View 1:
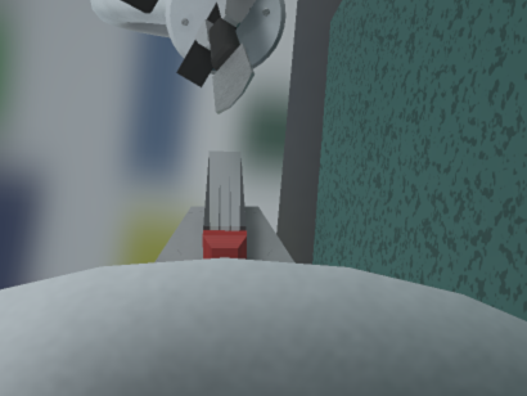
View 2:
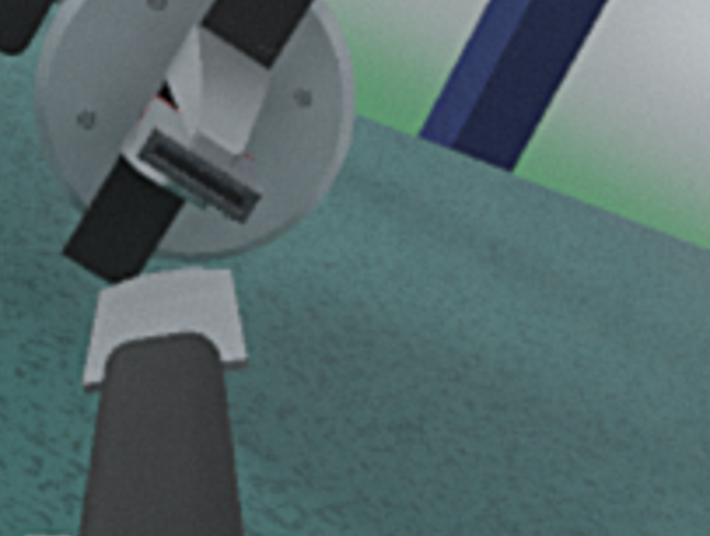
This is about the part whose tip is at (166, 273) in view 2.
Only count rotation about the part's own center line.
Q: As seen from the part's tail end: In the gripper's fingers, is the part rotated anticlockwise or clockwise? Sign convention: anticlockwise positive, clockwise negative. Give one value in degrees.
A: 11
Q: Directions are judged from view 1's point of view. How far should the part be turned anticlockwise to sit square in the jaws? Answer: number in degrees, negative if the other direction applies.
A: 11
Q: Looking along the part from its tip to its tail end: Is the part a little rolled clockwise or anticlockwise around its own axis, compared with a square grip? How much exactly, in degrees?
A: clockwise, 11°
